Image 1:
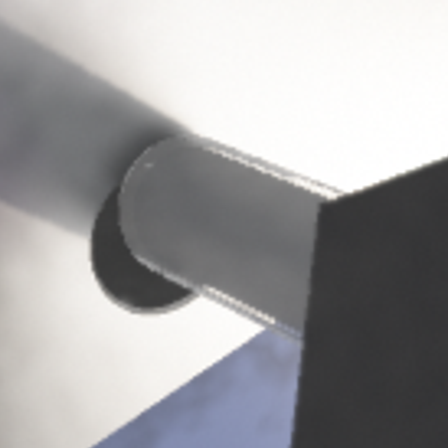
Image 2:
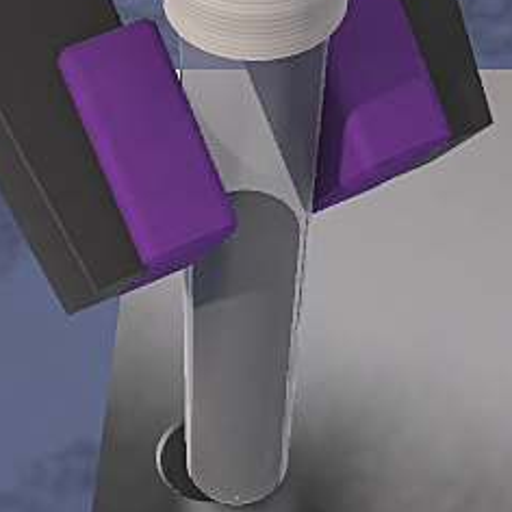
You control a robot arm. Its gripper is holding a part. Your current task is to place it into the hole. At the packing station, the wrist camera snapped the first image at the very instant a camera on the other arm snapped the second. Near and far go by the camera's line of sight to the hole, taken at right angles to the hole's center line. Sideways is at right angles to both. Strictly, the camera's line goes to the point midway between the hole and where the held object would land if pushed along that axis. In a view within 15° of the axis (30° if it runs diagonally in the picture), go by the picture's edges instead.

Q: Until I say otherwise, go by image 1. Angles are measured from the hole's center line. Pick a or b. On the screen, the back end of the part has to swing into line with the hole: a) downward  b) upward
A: a

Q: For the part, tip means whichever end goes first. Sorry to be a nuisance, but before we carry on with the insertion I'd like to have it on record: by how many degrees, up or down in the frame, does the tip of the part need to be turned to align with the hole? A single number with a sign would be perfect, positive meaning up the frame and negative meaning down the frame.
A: +4°

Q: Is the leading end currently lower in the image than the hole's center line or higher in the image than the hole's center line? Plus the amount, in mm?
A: Higher, 2.6 mm

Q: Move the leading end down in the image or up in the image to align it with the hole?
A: Down

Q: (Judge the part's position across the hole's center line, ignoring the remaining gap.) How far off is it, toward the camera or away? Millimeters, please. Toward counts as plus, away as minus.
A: +1.2 mm
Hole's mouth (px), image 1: [164, 238]
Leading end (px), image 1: [175, 201]
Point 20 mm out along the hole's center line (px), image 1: [331, 343]
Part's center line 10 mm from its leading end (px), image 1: [258, 239]
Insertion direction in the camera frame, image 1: [-0.63, -0.40, 0.67]
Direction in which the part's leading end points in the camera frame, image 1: [-0.65, -0.34, 0.68]
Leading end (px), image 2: [236, 466]
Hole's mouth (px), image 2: [214, 455]
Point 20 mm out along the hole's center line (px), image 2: [206, 314]
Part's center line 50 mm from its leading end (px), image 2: [253, 42]
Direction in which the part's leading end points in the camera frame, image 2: [0.03, 0.49, 0.87]
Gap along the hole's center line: 0.4 mm
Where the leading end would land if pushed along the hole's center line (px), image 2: [236, 468]
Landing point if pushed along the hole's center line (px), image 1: [172, 199]

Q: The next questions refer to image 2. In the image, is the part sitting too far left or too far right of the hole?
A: Right

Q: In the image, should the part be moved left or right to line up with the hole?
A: Left

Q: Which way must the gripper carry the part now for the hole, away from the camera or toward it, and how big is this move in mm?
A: Away from the camera, 1.8 mm.

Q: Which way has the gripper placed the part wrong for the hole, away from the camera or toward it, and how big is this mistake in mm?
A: Toward the camera, 1.8 mm.
